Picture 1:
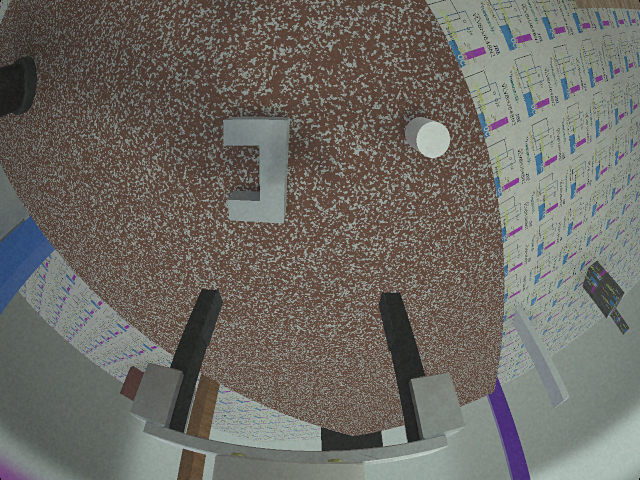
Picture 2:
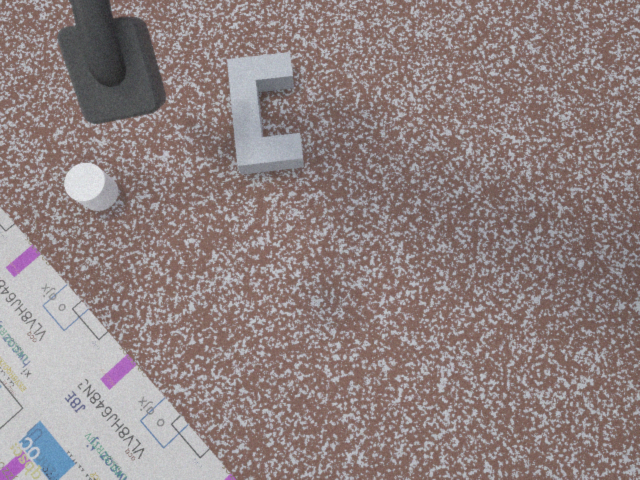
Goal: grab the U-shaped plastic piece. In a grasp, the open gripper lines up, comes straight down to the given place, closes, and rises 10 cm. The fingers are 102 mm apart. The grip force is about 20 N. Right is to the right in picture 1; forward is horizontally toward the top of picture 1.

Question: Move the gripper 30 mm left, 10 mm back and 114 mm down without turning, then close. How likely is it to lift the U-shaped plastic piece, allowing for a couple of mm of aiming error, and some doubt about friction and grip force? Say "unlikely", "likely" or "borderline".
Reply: unlikely
